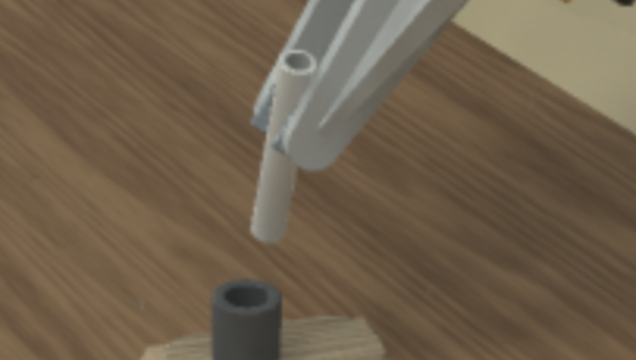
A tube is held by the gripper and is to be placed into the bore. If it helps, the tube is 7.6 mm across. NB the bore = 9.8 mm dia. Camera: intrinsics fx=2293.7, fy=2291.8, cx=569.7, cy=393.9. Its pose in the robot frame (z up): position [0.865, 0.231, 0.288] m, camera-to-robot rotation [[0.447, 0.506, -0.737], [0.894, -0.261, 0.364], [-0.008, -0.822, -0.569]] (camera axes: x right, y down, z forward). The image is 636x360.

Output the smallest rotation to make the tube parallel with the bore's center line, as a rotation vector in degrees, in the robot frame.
[0, -18, 2]
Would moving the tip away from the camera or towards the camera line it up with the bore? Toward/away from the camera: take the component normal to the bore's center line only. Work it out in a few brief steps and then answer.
Tip at [268, 230], bore at [247, 295]
Gap along the axis ≈ 9.3 mm
Pushed straight in, it lands at [267, 266]
Its miss has a component of 29.2 px away from the camera
Scale that way ≈ 2.25 px/mm
Offset = 29.2 / 2.25 = 13.0 mm
So: towards
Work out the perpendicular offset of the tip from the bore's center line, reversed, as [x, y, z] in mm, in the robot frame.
[10.6, -8.5, 0.9]
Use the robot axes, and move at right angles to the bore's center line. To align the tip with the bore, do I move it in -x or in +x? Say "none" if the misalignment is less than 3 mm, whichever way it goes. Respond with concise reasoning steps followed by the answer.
Move right ≈ -4.3 mm, along [0.35, 0.93, -0.10]
Move away from the camera ≈ -13.0 mm, along [-0.94, 0.35, -0.03]
x: -4.3 × 0.35 + -13.0 × -0.94 = 10.7 mm
So: +x
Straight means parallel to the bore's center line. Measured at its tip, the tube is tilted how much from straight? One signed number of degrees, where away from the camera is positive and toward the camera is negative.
+17°
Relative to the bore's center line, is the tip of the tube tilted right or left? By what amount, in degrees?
6° left
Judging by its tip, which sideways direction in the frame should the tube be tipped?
Right
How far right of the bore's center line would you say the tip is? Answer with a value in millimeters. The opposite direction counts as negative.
4.3
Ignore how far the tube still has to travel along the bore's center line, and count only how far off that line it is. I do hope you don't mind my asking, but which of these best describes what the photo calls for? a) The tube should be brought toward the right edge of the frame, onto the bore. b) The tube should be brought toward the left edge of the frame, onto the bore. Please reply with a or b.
b
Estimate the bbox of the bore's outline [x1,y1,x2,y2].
[224, 284, 269, 306]
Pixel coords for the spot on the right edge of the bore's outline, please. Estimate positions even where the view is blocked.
[269, 296]
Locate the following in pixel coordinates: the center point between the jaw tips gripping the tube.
[282, 148]
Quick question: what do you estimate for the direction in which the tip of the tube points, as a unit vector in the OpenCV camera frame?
[-0.22, 0.65, 0.73]
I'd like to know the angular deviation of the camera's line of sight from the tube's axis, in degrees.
45
